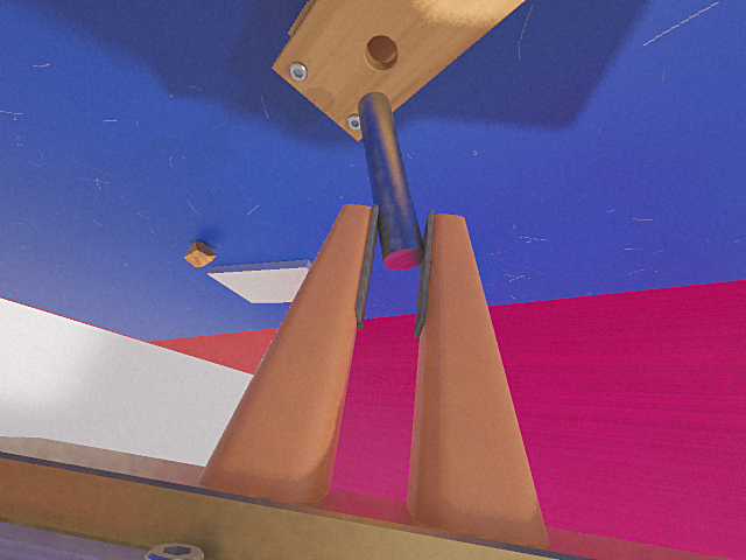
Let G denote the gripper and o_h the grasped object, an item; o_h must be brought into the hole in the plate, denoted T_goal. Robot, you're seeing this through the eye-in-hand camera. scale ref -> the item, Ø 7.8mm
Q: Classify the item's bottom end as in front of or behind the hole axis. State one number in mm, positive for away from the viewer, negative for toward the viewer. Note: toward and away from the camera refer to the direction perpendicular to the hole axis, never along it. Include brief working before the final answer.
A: Tip at (373, 107), hole at (381, 54)
Gap along the axis ≈ 14.3 mm
Pushed straight in, it lands at (381, 71)
Its miss has a component of 16.0 px away from the viewer
Scale that way ≈ 4.14 px/mm
Offset = 16.0 / 4.14 = 3.9 mm
So: 3.9

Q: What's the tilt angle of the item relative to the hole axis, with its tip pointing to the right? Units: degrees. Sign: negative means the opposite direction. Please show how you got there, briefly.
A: Tip at (373, 107)
30 mm back along its center line: (394, 209)
If it were straight, that would be at (352, 207)
The difference has a component of 41.1 px to the right
At about 5.14 px/mm, that's 41.1 / 5.14 = 8.0 mm
Its rear end leans asin(8.0 / 30) = 15° that way, so its tip points to the left
So: -15

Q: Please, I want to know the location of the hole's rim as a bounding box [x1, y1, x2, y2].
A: [365, 36, 397, 71]

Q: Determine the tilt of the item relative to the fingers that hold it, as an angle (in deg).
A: 16 degrees

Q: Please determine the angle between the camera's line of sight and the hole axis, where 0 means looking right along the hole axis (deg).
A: 29 degrees

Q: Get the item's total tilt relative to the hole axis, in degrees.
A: 16 degrees
